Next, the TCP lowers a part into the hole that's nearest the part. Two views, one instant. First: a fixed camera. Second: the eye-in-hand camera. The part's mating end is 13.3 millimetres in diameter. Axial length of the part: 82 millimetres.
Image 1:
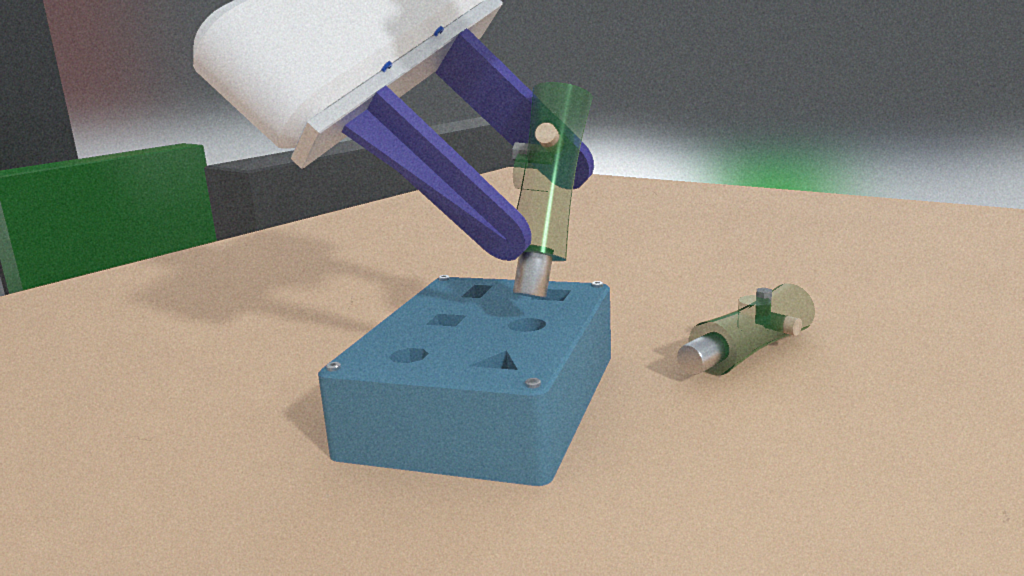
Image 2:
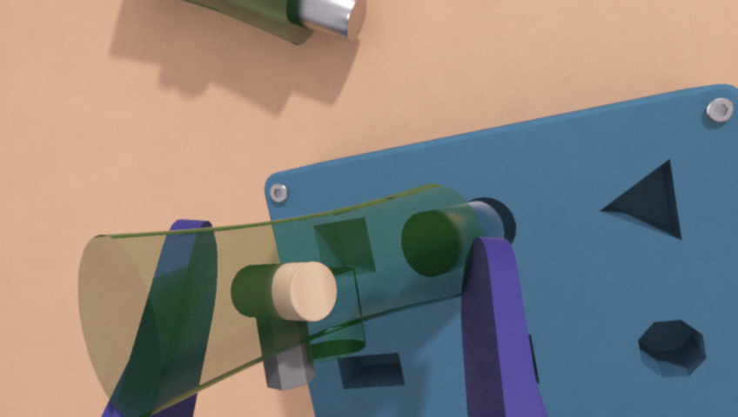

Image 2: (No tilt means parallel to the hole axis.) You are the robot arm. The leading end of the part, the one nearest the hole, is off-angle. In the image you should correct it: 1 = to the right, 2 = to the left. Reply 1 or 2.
2
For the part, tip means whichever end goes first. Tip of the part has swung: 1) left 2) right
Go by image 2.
2
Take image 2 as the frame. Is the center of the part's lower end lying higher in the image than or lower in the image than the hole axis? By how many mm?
2 mm higher
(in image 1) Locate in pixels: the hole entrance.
[527, 324]
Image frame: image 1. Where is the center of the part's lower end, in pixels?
[529, 295]
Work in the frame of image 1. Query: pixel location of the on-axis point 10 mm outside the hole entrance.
[525, 300]
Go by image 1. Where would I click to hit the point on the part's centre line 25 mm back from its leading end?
[539, 232]
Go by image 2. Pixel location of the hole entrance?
[484, 228]
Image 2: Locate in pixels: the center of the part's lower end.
[479, 230]
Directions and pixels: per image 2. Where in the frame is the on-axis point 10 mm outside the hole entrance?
[478, 236]
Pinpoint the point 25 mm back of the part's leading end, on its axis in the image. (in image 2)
[406, 249]
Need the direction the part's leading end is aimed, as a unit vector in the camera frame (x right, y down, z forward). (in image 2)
[0.69, -0.14, 0.71]
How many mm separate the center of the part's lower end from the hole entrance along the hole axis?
13 mm
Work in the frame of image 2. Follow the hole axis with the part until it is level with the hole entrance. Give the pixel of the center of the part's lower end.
[486, 220]
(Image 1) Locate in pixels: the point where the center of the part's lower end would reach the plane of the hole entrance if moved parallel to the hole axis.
[530, 325]
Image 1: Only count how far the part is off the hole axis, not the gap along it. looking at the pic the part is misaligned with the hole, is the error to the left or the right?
to the right
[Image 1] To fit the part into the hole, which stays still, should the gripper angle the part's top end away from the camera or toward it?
Angle the top end 23 degrees toward the camera.
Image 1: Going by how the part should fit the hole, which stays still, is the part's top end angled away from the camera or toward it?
The top end is angled 23 degrees away from the camera.
